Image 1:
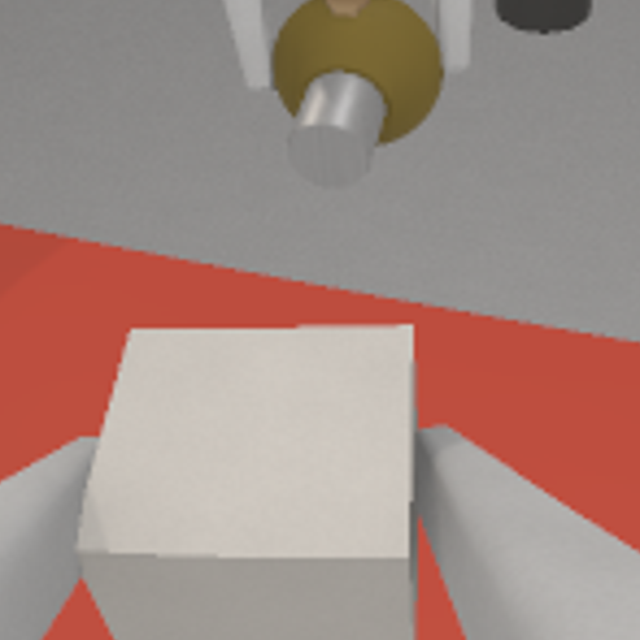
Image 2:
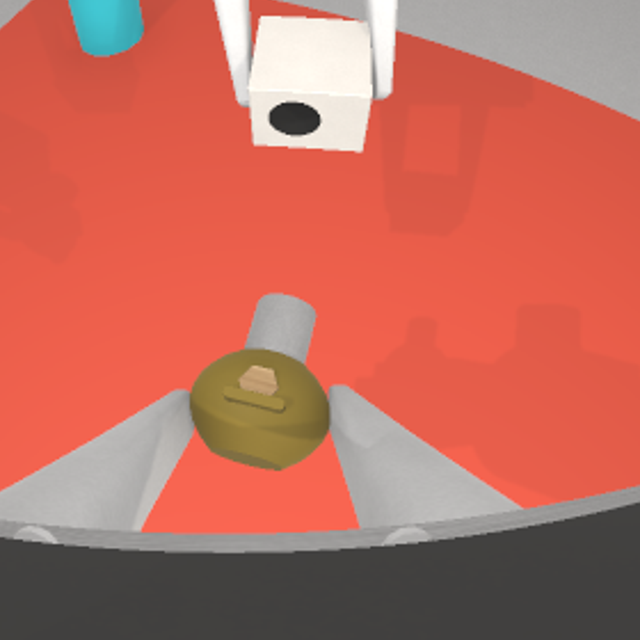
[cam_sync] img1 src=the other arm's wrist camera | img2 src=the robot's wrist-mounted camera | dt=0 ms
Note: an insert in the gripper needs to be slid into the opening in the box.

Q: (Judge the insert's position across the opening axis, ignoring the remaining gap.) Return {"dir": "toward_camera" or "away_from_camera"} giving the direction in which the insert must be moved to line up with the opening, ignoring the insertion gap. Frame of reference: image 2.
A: {"dir": "toward_camera"}
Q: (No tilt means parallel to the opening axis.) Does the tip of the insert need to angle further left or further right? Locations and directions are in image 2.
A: Further left
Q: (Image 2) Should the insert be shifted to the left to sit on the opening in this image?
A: Yes
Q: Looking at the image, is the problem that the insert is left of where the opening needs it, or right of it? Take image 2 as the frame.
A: It's right of it.
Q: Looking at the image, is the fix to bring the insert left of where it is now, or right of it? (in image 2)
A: The fix is to bring it left.
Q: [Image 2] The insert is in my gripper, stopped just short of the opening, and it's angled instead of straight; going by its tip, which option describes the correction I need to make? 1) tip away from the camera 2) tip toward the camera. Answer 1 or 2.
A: 2
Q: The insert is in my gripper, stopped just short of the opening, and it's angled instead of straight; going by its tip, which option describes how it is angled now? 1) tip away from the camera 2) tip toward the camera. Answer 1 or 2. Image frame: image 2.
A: 1
